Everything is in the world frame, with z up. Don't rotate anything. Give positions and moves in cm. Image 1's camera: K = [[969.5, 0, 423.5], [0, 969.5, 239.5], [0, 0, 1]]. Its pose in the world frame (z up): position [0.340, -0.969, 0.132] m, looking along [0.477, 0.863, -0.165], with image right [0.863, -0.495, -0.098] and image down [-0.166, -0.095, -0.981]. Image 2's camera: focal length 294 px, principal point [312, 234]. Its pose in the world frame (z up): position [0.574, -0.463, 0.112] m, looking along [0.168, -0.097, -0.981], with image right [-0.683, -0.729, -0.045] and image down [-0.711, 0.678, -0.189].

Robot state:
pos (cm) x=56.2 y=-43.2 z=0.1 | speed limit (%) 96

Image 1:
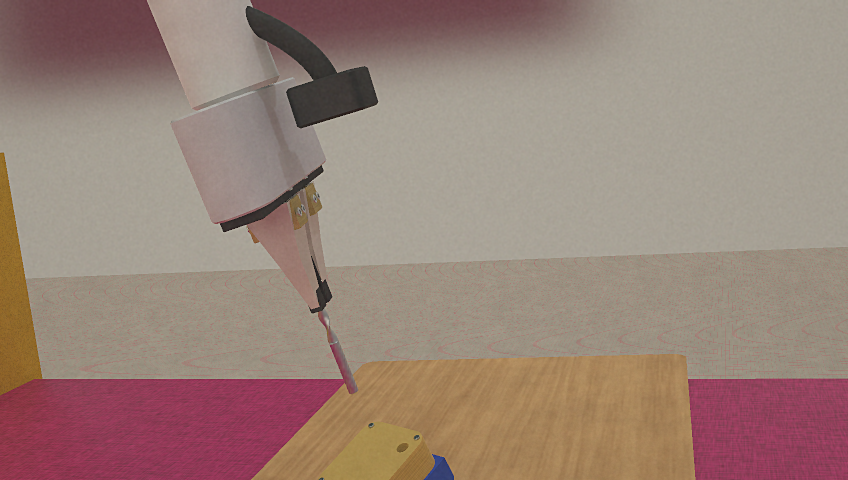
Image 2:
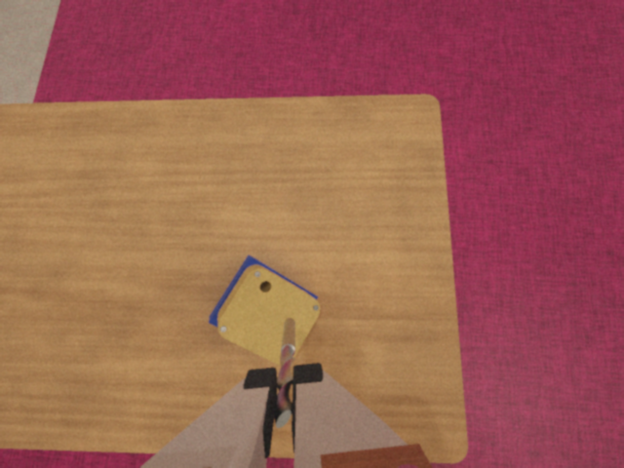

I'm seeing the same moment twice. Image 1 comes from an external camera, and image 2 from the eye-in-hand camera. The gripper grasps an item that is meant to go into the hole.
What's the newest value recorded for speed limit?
96%
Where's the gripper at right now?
x=56.2 y=-43.2 z=0.1
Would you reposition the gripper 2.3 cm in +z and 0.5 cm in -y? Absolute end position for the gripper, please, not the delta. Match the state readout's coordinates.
x=56.2 y=-43.7 z=2.4
